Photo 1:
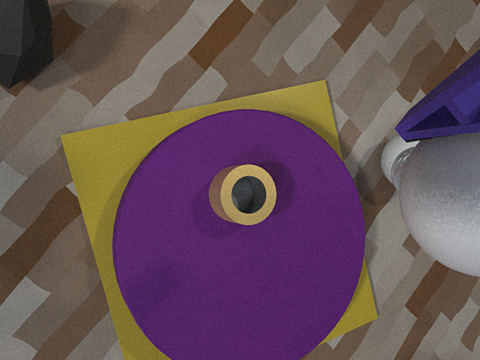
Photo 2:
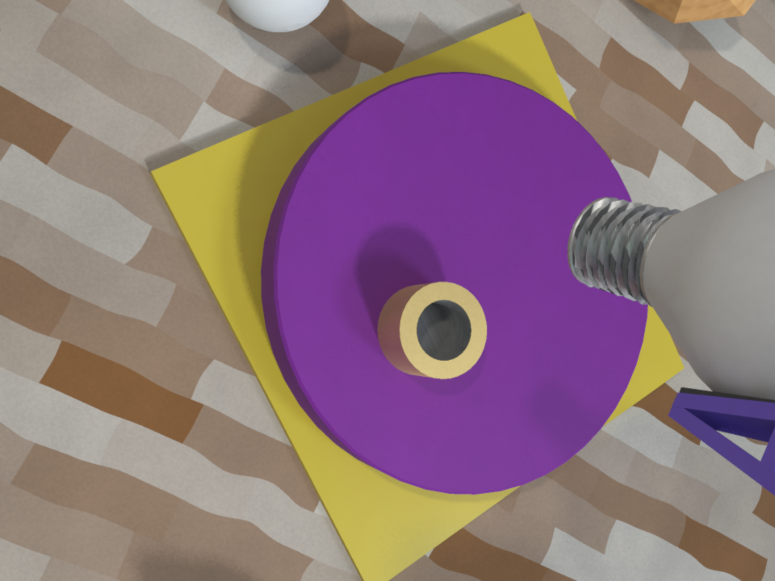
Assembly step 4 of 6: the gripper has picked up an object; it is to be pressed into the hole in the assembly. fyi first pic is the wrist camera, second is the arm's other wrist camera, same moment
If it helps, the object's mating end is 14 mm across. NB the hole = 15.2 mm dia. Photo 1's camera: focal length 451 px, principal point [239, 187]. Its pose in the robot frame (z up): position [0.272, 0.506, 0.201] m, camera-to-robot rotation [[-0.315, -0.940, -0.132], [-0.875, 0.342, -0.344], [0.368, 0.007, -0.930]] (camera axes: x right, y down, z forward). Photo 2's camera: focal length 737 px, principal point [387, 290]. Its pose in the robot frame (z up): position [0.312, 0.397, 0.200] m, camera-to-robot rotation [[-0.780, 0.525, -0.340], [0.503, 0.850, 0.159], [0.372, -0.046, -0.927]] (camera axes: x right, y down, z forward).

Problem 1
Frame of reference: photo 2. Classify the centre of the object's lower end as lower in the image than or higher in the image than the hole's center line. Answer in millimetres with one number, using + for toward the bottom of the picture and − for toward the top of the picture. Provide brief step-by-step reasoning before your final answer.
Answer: Leading end at [596, 241], hole at [444, 330]
Gap along the axis ≈ 74.0 mm
Pushed straight in, it lands at [404, 274]
Its miss has a component of 59.1 px toward the top of the picture
Scale that way ≈ 4.06 px/mm
Offset = 59.1 / 4.06 = 14.6 mm
Final answer: -14.6

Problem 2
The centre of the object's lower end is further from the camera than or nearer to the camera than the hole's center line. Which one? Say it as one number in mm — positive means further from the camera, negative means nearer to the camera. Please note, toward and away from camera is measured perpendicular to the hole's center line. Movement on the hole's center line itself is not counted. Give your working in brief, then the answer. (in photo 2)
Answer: Photo 2: leading end at [596, 241], hole at [444, 330]
Photo 1: leading end at [416, 172], hole at [249, 194]
Let g be the gap along the axis, d the offset away from photo 2's camera, and s the offset downward in photo 2
s ≈ -14.6 mm
In photo 2 it looks 22.9 mm out along the axis: 0.44 g + 0.89 d + 0.08 s = 22.9
In photo 1 it looks -8.4 mm across the axis (down is positive): 1.0 d - 0.08 s = -8.4
Solving: g = 74.1 mm, d = -9.6 mm
Final answer: -9.6

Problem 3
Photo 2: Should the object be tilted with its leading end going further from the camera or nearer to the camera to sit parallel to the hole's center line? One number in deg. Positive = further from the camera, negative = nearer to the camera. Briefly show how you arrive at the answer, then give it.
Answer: If it were straight, the object would be seen about 38° from end-on
It's seen about 51° from end-on
Its back end leans 51 - 38 = 13° further from the camera, so its leading end points nearer to the camera
Final answer: 13

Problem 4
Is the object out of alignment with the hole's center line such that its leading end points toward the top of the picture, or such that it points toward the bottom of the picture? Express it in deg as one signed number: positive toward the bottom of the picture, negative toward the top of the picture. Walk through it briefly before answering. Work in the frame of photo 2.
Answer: Leading end at [596, 241]
20 mm back along its center line: [717, 272]
If it were straight, that would be at [697, 223]
The difference has a component of 48.9 px toward the bottom of the picture
At about 7.82 px/mm, that's 48.9 / 7.82 = 6.3 mm
Its back end leans asin(6.3 / 20) = 18° that way, so its leading end points toward the top of the picture
Final answer: -18
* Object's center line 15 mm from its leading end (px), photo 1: [443, 180]
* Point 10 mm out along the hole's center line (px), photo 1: [259, 195]
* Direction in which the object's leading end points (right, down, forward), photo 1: [-0.03, -0.16, 0.99]
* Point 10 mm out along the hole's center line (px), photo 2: [463, 330]
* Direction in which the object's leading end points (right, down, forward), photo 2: [-0.55, -0.26, 0.79]
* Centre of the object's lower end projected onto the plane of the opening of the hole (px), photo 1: [284, 176]

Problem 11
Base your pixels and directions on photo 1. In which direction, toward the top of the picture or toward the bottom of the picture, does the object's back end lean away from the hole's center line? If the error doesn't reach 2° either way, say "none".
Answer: Down

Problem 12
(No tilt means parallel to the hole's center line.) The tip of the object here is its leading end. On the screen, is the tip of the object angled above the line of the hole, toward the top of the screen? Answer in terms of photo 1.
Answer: Yes
